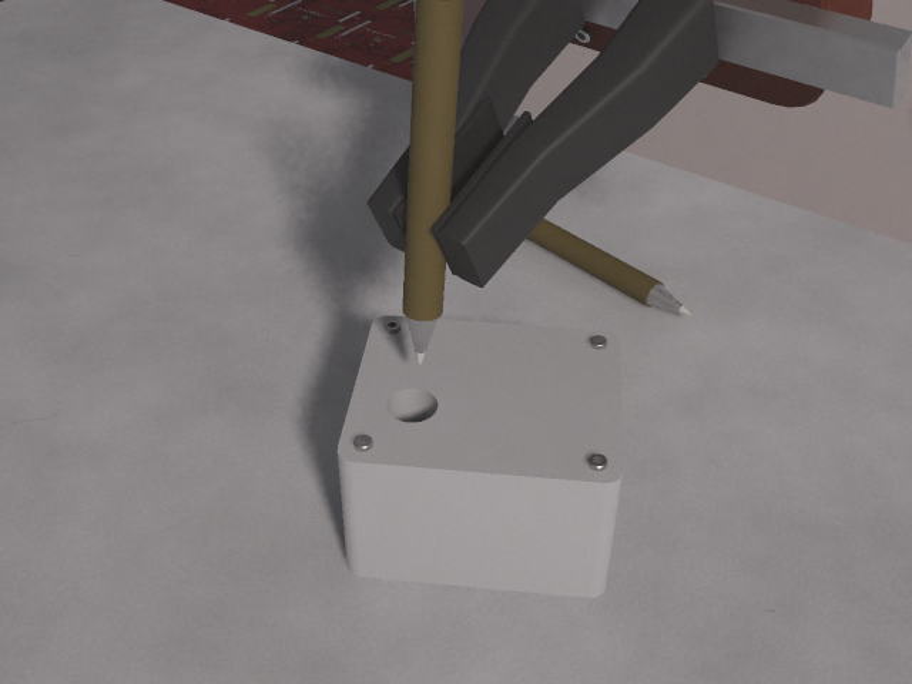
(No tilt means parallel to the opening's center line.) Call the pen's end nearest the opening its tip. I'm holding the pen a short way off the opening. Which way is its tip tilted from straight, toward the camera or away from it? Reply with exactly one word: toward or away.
toward
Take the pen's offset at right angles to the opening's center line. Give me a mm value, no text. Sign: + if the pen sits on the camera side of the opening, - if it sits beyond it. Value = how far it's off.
-4.8
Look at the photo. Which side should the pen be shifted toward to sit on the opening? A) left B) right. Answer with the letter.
A
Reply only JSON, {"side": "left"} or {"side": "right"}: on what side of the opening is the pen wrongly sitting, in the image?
{"side": "right"}
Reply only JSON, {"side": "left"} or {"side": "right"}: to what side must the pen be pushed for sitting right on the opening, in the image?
{"side": "left"}
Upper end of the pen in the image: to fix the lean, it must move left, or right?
left
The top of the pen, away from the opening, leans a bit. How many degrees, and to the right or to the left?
3° to the right
